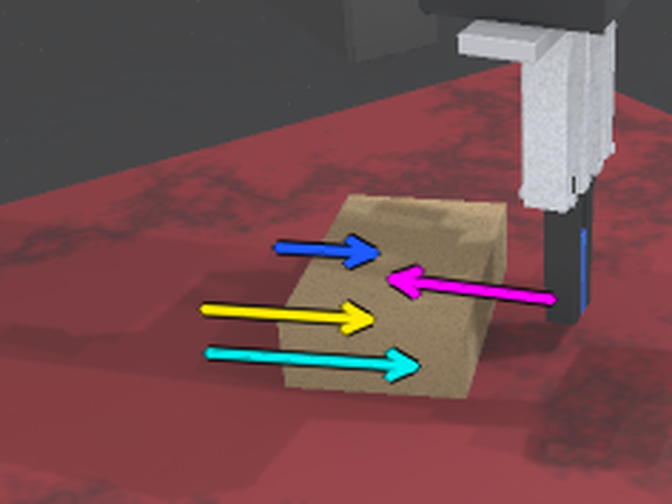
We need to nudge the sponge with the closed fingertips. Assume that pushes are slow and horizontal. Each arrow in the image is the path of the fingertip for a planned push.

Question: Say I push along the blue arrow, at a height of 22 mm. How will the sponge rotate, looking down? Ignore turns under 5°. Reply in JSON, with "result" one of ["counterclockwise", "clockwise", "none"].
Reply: {"result": "clockwise"}

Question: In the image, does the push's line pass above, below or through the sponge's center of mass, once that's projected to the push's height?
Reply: Above it

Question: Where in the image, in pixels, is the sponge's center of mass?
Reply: [403, 289]

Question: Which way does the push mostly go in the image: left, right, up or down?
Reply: right

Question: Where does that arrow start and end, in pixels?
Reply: From [278, 247] to [372, 253]
